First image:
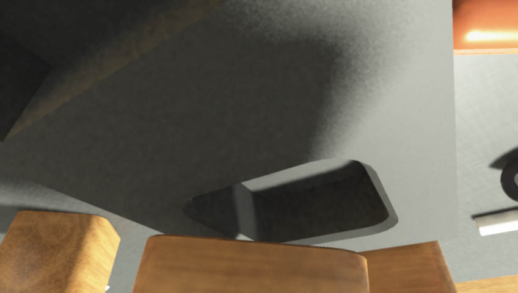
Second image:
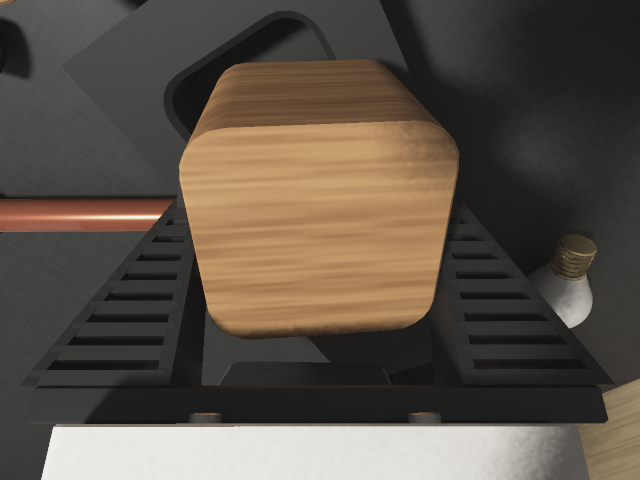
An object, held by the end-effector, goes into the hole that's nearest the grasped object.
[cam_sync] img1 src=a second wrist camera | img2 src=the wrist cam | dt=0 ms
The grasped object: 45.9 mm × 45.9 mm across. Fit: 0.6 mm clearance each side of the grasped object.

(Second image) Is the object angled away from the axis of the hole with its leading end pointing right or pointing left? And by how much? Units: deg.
Left, 4°
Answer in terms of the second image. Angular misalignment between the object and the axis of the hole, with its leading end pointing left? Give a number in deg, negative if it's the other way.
4
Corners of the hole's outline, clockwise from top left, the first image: (175, 206), (355, 154), (395, 228), (263, 251)
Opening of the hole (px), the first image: (295, 218)
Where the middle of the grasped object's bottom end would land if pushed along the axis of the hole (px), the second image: (309, 131)
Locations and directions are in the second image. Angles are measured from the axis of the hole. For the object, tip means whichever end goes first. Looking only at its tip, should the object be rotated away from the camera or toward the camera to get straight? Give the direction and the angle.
Toward the camera, 5°
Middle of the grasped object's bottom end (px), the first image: (256, 262)
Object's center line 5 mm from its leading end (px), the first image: (254, 283)
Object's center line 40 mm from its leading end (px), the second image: (319, 228)
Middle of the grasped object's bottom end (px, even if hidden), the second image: (308, 149)
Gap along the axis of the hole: 12.0 mm
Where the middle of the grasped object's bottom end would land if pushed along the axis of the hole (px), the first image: (256, 217)
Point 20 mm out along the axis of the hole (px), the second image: (264, 159)
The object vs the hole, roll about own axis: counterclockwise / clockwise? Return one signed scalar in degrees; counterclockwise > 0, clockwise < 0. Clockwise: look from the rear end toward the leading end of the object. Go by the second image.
-29
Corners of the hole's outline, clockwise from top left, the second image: (157, 97), (299, 4), (378, 155), (253, 216)
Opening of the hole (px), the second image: (272, 127)
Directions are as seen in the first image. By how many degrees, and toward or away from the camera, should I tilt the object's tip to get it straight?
4 degrees, away from the camera.
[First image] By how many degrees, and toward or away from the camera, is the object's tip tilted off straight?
4 degrees, toward the camera.
